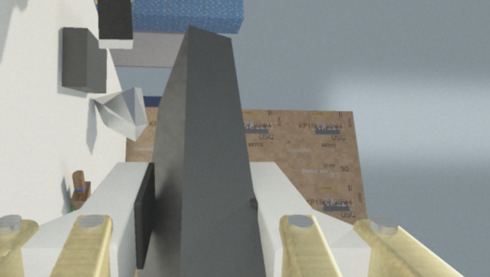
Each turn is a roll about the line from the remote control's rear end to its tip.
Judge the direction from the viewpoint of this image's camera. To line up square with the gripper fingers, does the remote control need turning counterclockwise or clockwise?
Counterclockwise
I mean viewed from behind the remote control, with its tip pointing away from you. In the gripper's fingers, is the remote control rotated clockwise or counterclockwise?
Clockwise
